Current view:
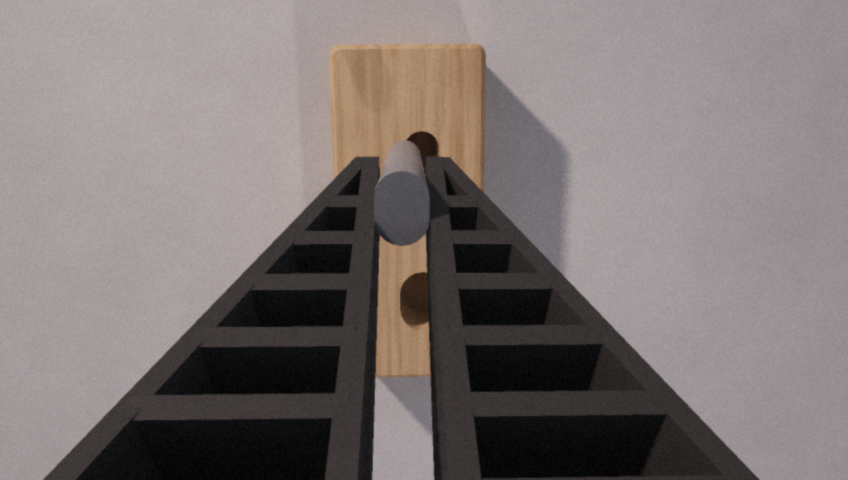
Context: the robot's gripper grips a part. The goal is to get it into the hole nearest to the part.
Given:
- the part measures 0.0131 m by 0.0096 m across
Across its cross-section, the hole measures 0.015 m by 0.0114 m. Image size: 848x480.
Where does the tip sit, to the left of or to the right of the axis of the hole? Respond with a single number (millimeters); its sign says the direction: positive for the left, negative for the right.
5.7

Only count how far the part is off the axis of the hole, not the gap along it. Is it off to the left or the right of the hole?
left

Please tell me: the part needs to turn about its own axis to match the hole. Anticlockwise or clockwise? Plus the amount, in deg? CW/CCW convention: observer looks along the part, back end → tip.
1° anticlockwise

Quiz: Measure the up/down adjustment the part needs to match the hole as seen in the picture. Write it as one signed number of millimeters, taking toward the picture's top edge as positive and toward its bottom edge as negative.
+1.1 mm
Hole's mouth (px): (421, 154)
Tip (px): (404, 162)
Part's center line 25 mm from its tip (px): (403, 171)
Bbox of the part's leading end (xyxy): [388, 140, 420, 183]
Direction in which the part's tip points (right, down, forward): [-0.03, -0.22, 0.98]
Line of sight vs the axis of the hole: 5°

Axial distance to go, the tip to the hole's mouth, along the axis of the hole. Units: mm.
Hard to tell from nearly end-on: roughly 4 to 25 mm. A look from the side would help.
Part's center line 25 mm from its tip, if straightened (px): (404, 171)
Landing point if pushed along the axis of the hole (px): (404, 157)
